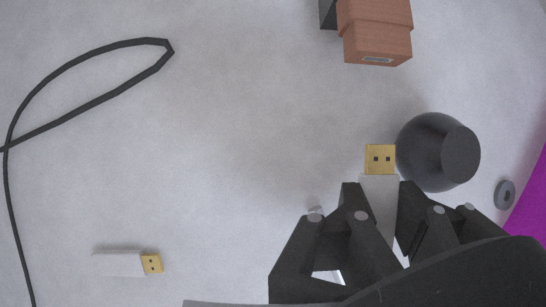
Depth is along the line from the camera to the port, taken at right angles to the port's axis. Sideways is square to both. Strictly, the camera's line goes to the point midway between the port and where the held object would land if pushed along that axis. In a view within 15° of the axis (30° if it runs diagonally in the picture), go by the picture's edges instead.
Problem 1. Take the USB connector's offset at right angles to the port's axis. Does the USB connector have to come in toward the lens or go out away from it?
out

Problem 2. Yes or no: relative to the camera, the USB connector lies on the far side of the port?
No

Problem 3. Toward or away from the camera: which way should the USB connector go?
Away from the camera
